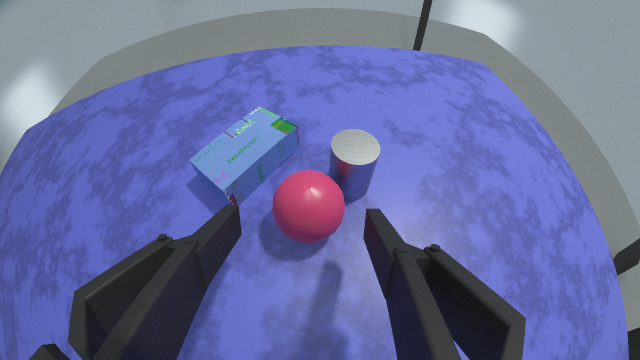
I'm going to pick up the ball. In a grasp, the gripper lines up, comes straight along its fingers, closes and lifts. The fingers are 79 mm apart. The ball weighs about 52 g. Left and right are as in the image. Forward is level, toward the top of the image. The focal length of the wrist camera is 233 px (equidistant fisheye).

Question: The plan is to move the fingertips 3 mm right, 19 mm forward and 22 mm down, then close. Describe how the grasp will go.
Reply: It's held firmly, and lifts cleanly.

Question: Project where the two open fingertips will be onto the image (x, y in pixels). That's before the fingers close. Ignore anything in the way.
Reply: (256, 210) and (361, 212)

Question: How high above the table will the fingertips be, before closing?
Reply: 29 mm
